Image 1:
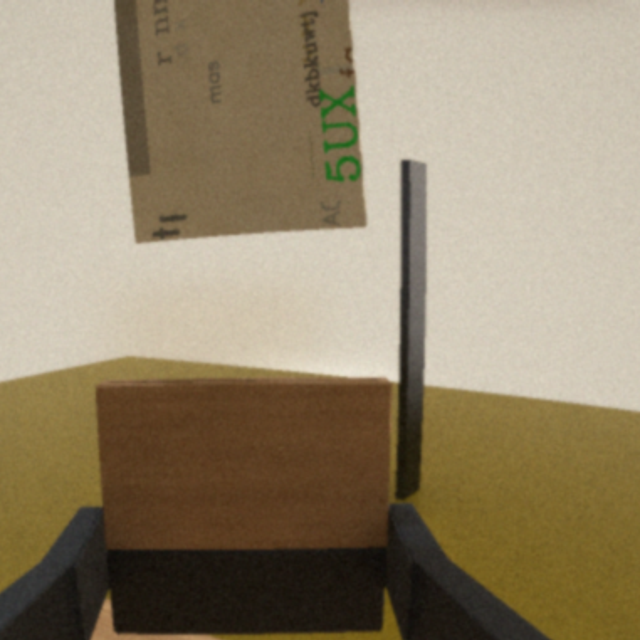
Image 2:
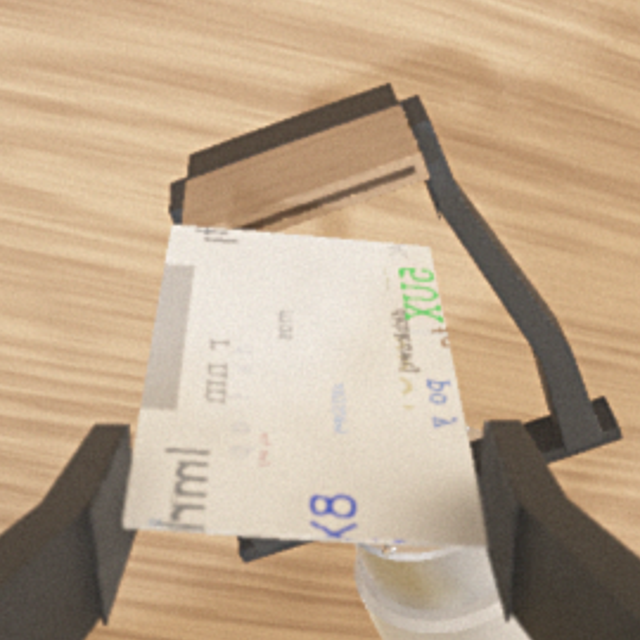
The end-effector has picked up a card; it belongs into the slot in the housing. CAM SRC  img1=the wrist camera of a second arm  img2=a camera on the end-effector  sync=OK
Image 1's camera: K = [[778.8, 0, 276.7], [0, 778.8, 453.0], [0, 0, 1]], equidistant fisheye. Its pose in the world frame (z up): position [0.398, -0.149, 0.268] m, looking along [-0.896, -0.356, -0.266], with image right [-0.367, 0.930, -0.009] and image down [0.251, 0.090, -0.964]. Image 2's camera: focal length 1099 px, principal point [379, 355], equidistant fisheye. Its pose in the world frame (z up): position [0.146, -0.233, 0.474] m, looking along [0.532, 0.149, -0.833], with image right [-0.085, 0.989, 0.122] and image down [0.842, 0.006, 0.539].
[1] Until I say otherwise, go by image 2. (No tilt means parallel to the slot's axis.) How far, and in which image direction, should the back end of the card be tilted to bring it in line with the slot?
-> 3.4° to the right

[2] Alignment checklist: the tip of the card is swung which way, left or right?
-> right

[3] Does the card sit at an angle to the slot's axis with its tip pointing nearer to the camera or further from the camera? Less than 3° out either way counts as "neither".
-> nearer

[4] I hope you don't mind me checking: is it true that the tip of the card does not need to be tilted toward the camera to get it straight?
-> Yes

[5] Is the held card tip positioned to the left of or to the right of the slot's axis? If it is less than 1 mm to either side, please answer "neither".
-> left

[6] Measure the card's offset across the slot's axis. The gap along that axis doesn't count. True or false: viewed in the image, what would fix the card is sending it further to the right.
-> True

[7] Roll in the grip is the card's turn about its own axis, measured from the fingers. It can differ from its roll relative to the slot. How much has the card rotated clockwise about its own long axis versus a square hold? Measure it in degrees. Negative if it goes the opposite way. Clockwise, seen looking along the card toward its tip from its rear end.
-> 7.2

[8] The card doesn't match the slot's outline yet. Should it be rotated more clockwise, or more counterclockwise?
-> It should be rotated more counterclockwise.

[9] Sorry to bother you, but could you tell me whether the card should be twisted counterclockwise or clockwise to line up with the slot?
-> Counterclockwise

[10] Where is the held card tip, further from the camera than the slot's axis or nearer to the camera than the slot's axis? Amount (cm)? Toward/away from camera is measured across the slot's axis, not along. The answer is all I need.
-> nearer, 0.7 cm

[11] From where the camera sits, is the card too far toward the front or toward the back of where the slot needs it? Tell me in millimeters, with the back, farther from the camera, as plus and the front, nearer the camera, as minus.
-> -7 mm
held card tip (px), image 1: [243, 234]
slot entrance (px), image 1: [243, 380]
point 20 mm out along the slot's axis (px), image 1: [242, 281]
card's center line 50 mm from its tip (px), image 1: [223, 3]
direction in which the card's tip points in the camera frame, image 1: [0.08, 0.95, 0.31]
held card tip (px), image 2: [301, 236]
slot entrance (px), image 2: [303, 208]
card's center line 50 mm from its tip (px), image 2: [304, 386]
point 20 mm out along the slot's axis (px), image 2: [309, 245]
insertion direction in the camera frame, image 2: [-0.12, -0.52, 0.84]
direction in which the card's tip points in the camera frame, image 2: [-0.07, -0.60, 0.80]
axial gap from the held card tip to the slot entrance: 3.0 cm
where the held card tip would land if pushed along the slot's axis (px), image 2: [294, 182]
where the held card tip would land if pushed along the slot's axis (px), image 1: [244, 374]

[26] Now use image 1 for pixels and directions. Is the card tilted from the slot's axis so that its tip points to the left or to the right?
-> right

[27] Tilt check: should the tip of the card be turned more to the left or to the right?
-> left
